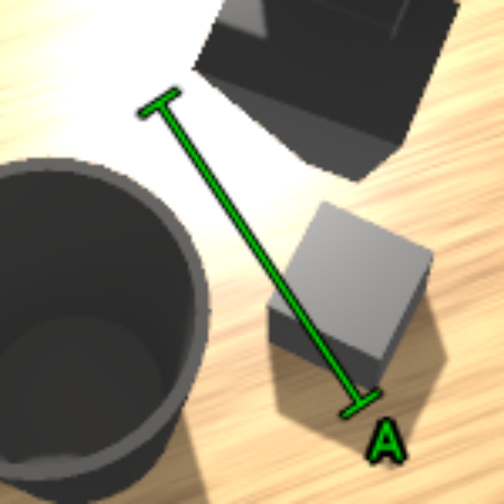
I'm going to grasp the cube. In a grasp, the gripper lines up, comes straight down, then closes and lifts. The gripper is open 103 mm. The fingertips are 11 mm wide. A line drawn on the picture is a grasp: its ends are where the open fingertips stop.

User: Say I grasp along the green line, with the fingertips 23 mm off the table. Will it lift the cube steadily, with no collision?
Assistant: No
